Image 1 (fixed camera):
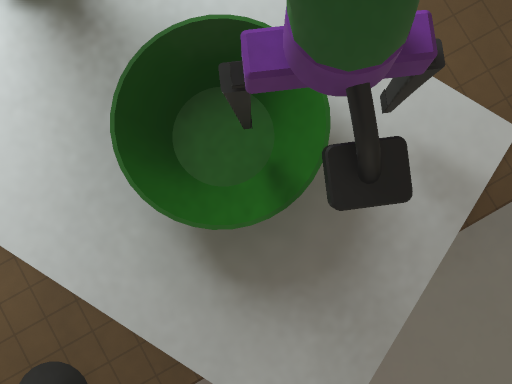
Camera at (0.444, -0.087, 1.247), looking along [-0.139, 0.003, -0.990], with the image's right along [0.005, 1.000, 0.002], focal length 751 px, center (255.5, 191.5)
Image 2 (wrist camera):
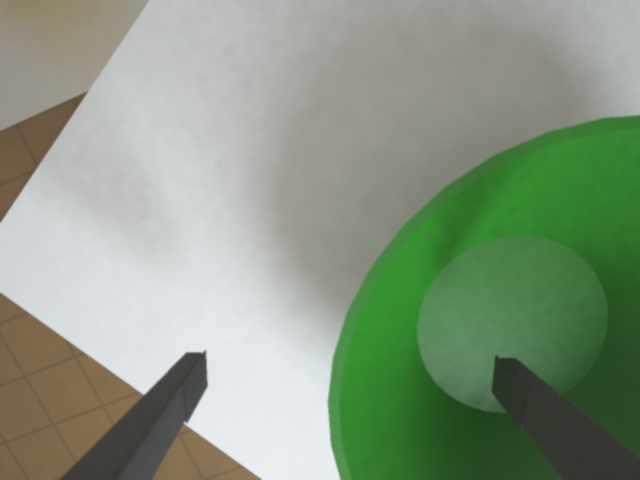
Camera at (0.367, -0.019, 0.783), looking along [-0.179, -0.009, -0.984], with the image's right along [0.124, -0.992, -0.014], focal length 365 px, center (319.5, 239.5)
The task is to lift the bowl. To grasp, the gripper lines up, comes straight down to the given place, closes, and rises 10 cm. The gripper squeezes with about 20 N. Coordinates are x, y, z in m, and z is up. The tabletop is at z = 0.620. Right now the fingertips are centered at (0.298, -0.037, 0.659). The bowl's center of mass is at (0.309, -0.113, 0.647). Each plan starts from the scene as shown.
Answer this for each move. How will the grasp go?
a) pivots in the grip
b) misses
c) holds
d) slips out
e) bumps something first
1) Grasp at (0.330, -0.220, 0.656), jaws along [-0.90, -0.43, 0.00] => b
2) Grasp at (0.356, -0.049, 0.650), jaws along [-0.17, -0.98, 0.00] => a
